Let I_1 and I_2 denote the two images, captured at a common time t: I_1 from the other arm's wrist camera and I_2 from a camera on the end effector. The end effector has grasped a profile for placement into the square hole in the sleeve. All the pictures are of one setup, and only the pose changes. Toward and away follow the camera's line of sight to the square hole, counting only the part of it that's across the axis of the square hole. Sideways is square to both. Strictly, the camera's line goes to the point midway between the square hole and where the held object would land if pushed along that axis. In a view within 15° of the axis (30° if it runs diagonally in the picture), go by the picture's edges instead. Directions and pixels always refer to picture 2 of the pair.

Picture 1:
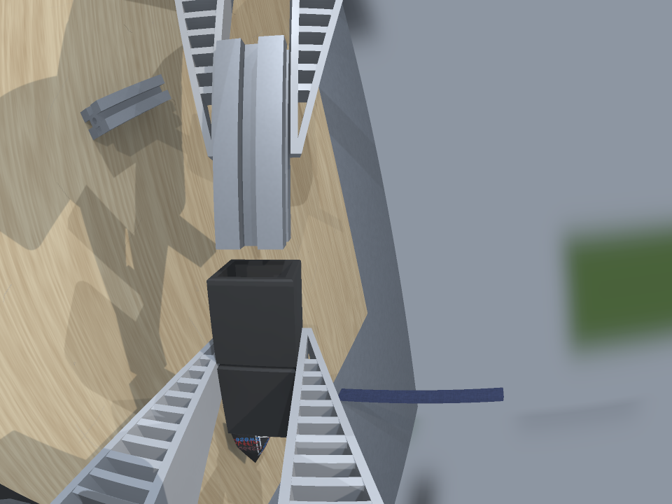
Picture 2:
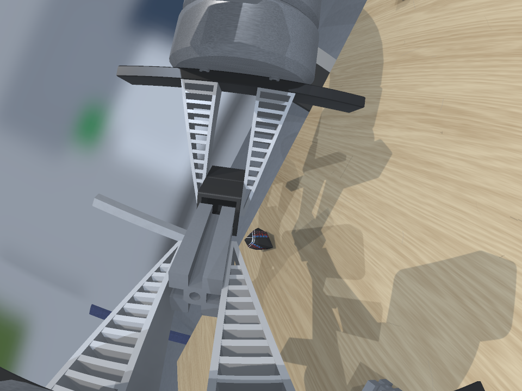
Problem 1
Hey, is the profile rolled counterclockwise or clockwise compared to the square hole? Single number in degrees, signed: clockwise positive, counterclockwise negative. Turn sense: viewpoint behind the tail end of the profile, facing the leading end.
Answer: 0.0

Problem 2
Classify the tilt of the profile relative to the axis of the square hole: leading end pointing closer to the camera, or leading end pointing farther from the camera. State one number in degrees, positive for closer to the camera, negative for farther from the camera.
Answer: 0.3

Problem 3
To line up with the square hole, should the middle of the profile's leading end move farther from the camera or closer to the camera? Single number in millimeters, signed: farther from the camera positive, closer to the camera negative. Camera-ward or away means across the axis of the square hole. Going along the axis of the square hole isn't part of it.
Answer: 0

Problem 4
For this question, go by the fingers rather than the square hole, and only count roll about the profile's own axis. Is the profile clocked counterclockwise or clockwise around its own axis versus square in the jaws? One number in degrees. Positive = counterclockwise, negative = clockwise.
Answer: -8.8

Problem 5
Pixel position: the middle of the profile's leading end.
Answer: (215, 221)

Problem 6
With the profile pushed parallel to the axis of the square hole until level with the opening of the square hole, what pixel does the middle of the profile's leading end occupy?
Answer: (217, 215)

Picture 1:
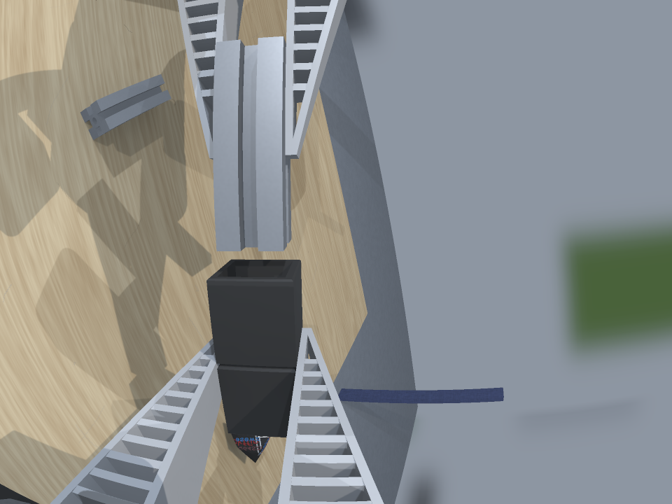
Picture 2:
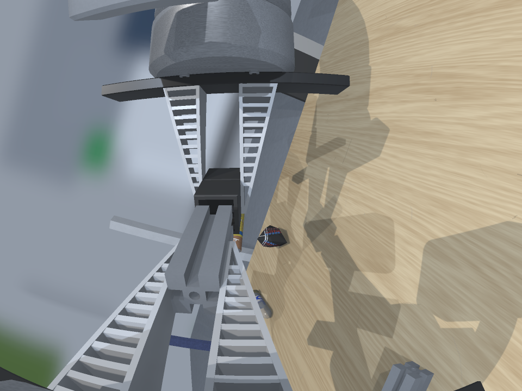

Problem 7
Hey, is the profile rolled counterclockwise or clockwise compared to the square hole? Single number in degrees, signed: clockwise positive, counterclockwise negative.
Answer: 0.0

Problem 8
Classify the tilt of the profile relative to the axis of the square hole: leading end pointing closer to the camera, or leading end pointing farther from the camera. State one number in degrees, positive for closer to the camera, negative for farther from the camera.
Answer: 0.0

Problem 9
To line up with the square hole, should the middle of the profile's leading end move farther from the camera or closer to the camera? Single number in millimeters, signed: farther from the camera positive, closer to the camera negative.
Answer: 0

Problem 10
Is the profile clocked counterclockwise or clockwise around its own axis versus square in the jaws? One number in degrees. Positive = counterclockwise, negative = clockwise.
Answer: 0.0

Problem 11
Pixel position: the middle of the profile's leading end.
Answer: (215, 221)

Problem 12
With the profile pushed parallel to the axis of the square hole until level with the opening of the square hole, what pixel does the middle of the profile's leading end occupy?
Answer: (216, 215)

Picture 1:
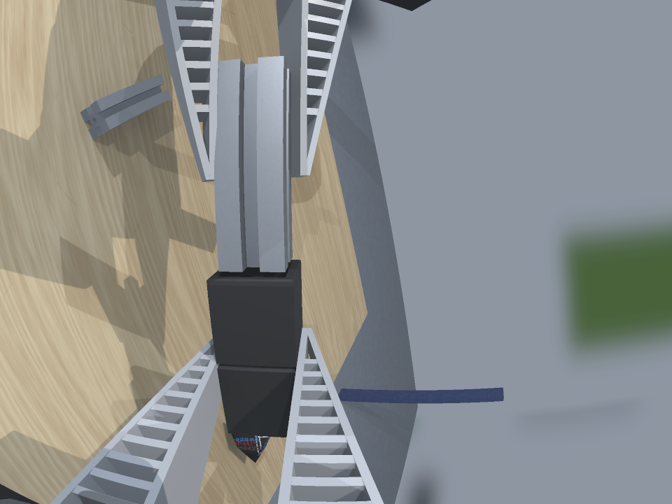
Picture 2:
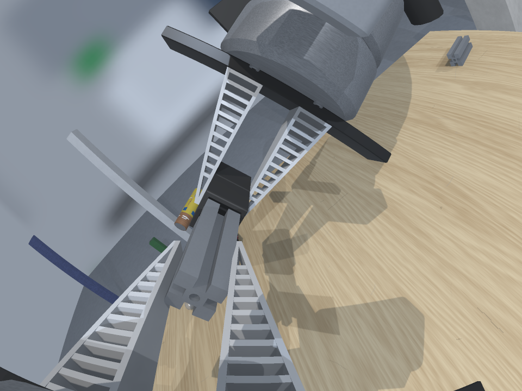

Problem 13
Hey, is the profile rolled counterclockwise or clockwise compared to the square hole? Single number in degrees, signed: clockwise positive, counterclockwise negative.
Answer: 0.0

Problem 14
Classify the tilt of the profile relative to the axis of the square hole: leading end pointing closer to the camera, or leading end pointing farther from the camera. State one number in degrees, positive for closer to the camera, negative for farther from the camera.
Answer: 0.0

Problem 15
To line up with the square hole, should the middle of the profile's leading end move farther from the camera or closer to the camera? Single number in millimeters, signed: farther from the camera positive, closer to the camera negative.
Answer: 0

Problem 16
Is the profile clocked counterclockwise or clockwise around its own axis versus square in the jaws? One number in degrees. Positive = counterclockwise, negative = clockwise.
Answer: -29.5

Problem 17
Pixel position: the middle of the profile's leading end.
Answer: (216, 220)

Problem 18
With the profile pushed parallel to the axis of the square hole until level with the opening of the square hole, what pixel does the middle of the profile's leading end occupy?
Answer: (217, 219)

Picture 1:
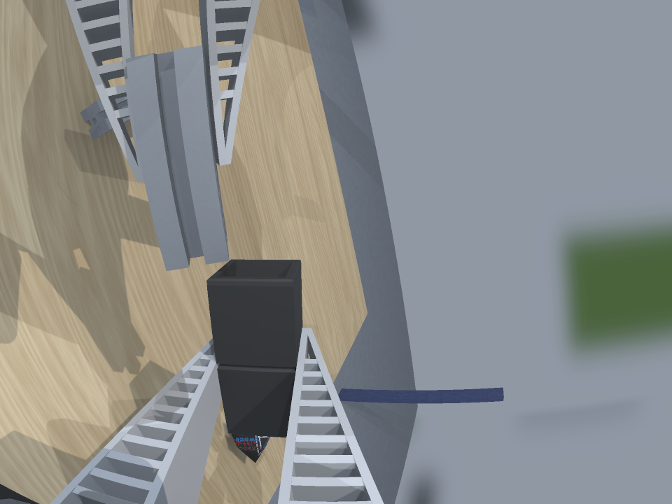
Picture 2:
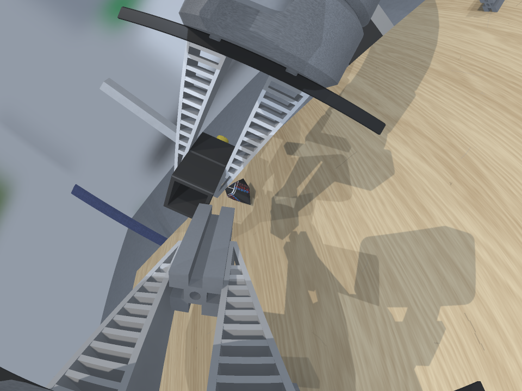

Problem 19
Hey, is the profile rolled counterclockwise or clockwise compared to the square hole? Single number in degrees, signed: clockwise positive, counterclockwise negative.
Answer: -17.0

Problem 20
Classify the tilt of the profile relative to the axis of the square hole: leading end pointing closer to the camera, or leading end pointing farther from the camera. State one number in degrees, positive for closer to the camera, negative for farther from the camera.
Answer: -17.9

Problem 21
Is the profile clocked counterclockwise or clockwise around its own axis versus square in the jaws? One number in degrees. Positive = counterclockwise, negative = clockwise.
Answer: -8.6

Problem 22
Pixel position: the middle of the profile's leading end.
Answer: (215, 221)

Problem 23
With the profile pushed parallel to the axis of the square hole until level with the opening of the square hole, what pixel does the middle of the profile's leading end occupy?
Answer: (218, 214)
